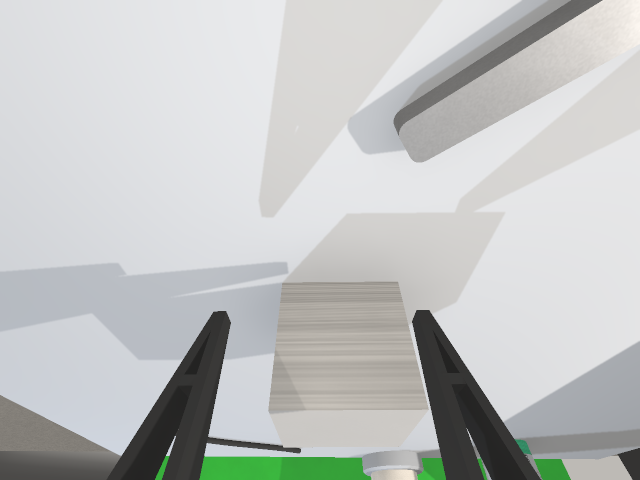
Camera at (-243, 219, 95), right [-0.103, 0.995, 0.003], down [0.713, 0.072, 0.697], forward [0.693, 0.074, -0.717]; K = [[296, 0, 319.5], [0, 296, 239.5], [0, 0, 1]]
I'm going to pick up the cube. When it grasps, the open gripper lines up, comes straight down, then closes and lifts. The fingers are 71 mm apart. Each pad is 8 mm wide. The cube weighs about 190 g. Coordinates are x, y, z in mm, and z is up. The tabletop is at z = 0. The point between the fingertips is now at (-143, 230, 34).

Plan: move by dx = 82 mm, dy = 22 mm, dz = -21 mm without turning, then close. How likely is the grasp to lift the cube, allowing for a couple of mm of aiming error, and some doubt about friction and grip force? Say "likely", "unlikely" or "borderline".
likely
